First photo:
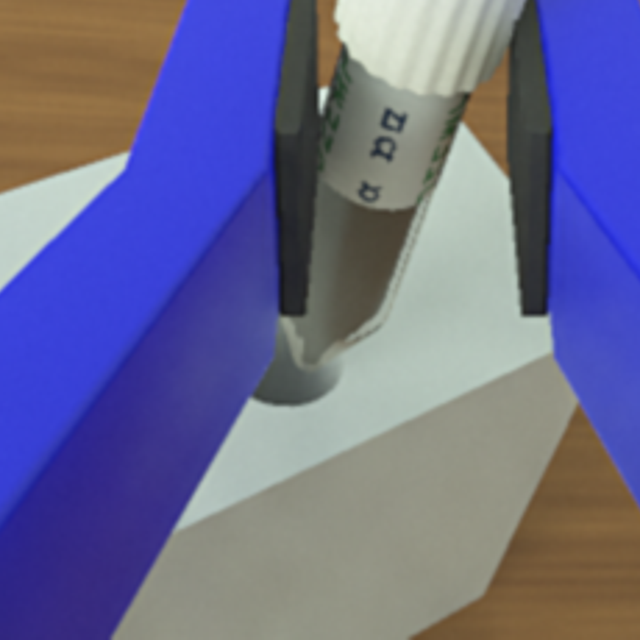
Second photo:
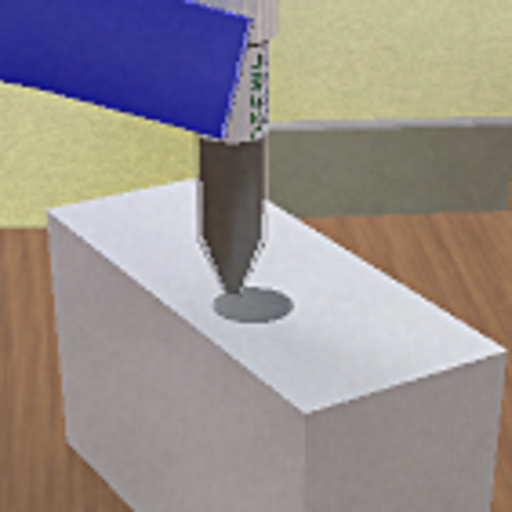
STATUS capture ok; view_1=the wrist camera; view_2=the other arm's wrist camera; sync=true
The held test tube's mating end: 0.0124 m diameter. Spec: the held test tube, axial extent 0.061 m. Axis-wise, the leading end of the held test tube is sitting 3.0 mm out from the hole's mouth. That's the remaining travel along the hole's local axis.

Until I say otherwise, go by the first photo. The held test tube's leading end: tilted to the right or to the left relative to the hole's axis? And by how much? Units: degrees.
1 degree right
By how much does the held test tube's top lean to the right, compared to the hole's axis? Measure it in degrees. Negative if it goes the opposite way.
-1
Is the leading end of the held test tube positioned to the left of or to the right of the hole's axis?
right
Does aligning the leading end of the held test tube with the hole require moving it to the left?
yes
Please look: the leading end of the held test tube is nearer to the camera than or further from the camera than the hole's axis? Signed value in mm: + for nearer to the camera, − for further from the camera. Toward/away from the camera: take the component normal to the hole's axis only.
+3
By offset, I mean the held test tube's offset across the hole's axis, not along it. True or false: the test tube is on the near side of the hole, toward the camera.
True
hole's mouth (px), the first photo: [278, 343]
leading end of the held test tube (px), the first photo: [308, 358]
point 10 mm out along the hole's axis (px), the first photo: [300, 281]
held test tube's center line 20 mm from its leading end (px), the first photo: [352, 227]
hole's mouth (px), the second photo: [252, 305]
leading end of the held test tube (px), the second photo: [232, 295]
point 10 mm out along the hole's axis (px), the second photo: [252, 253]
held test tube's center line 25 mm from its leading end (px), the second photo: [231, 160]
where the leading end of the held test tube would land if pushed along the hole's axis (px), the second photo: [232, 310]
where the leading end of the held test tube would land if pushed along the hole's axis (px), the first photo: [301, 376]
